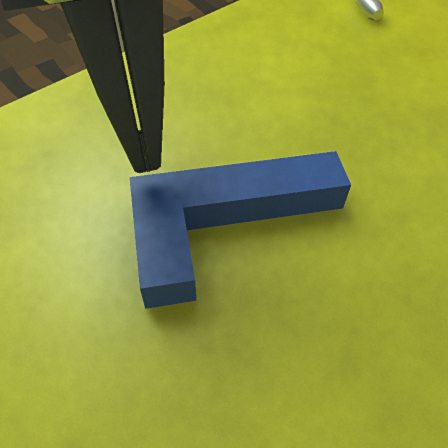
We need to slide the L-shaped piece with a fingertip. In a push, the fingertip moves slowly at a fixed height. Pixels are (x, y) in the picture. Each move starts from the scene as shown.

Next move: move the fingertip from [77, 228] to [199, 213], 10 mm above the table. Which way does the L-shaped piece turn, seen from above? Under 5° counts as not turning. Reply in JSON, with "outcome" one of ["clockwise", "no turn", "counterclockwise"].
{"outcome": "no turn"}

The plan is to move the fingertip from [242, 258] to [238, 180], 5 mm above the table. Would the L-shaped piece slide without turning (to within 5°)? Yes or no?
No

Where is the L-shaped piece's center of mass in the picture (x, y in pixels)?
[220, 209]

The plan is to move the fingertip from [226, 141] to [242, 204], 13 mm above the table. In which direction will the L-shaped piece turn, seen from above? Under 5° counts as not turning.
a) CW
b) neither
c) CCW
a

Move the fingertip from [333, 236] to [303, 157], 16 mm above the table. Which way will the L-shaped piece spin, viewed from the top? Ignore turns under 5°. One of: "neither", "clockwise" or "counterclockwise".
counterclockwise

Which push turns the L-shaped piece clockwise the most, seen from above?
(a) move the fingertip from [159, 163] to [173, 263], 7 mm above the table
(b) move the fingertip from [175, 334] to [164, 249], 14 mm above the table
(b)

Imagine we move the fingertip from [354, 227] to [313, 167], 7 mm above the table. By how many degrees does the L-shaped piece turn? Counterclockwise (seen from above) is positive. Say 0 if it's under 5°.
26

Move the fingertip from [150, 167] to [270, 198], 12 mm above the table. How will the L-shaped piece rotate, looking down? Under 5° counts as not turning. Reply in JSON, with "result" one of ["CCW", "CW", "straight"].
{"result": "CW"}

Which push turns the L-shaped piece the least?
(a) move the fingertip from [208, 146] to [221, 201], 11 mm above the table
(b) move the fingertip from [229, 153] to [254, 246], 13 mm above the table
(a)

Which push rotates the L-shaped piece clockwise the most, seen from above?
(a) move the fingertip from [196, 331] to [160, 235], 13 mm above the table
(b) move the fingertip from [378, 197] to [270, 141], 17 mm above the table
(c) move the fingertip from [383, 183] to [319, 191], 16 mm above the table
(a)

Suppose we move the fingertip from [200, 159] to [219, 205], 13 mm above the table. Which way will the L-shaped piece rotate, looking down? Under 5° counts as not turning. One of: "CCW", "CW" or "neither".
neither

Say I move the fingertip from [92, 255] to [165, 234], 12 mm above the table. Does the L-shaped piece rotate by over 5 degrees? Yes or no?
No

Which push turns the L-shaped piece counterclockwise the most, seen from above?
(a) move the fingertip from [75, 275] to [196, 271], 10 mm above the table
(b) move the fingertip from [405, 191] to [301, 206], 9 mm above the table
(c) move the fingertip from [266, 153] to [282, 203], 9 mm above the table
(a)
